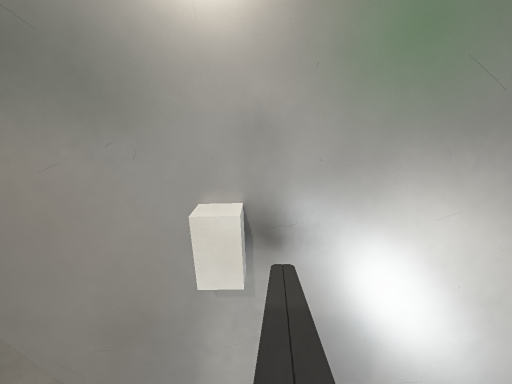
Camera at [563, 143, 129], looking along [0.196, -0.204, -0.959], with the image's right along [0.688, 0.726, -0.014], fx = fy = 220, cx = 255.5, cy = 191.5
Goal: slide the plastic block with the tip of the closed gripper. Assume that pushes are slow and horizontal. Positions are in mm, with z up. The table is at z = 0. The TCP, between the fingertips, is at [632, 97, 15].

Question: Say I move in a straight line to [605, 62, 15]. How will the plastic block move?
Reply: It slides, and turns clockwise by about 50° (seen from above).
